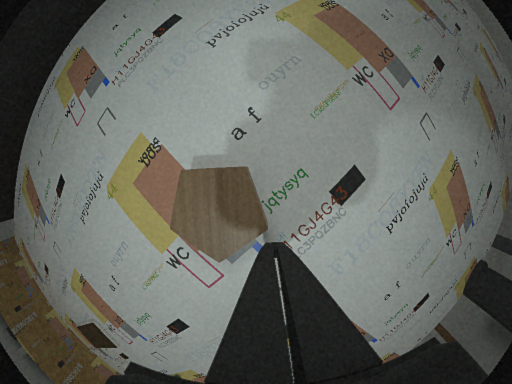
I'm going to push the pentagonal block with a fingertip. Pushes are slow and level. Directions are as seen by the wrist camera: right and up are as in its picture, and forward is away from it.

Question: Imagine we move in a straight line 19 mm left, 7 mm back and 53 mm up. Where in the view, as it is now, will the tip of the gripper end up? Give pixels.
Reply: (251, 183)

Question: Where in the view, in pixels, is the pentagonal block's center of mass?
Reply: (218, 209)

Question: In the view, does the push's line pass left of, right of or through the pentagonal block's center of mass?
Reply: Right of it

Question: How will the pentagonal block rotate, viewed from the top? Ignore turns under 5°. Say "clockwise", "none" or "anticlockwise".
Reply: anticlockwise
